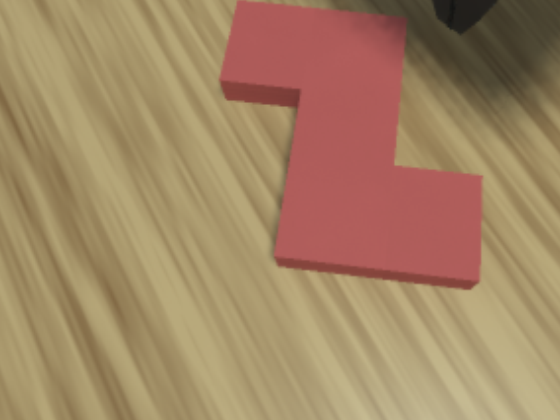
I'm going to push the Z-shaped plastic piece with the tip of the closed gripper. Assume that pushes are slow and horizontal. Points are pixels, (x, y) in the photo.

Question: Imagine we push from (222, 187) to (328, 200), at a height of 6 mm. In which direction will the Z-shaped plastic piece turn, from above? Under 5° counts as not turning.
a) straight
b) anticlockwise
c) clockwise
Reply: b
